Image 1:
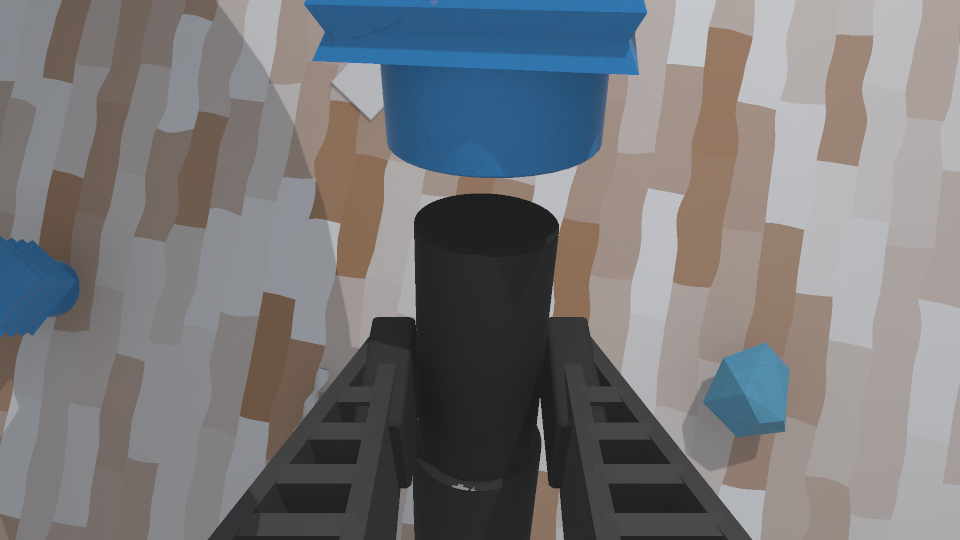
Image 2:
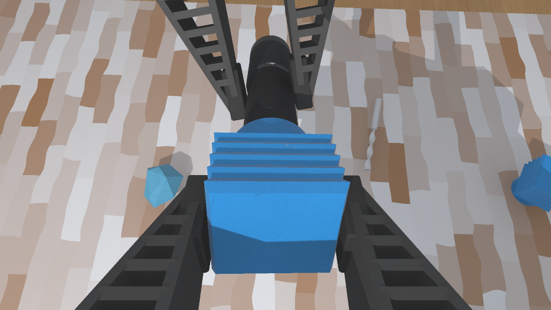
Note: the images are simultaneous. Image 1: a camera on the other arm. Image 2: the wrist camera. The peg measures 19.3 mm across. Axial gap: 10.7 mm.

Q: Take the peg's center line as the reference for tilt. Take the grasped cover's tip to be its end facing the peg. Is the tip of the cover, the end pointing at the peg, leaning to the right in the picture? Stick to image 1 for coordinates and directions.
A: Yes
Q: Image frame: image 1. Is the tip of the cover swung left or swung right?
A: It's swung right.
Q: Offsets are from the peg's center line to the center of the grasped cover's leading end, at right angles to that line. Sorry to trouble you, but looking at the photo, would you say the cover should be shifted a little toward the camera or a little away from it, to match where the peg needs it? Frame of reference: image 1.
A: toward
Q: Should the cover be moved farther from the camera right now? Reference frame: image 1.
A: No
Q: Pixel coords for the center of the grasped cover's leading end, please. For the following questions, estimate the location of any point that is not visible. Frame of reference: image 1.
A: (493, 139)
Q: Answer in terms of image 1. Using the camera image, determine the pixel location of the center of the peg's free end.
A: (486, 221)
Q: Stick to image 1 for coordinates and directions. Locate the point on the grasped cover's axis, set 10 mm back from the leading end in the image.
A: (494, 57)
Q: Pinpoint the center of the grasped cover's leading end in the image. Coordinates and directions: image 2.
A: (270, 154)
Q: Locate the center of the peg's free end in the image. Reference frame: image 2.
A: (270, 132)
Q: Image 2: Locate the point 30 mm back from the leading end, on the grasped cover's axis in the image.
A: (274, 220)
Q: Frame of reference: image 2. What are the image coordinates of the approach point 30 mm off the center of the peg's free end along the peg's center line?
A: (270, 188)
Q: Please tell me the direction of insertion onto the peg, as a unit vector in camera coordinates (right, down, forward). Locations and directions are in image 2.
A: [-0.01, -0.56, 0.83]
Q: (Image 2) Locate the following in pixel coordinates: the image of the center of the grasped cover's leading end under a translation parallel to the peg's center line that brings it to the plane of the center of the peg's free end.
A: (270, 137)
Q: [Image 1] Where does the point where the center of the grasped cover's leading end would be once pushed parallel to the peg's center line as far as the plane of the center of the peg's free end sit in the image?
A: (490, 216)
